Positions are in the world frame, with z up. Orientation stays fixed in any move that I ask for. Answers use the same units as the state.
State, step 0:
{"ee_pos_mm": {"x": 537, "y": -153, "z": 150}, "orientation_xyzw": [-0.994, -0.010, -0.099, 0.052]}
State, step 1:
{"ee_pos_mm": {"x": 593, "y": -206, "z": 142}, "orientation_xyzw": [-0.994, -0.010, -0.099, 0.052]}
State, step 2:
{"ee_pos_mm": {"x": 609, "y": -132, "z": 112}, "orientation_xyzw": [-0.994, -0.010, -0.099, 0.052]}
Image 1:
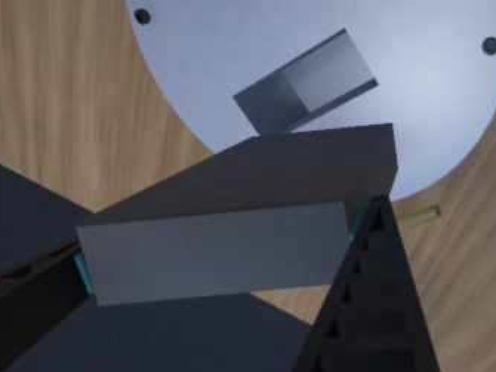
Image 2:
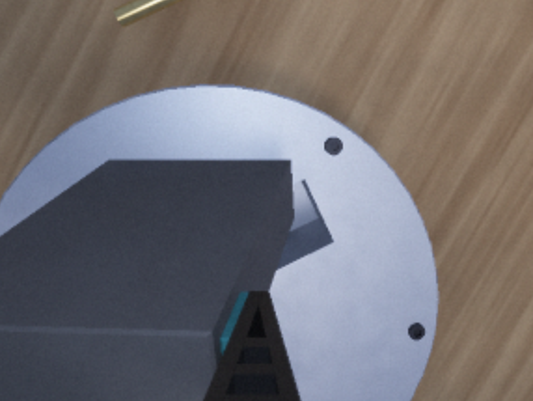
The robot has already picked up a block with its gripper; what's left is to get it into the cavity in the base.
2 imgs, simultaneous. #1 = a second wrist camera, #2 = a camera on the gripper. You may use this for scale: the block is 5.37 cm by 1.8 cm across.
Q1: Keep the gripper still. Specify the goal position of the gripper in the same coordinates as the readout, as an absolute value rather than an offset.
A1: {"x": 609, "y": -132, "z": 112}
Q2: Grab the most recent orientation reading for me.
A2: [-0.994, -0.010, -0.099, 0.052]
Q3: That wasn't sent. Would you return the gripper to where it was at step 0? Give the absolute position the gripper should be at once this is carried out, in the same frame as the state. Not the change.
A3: {"x": 537, "y": -153, "z": 150}
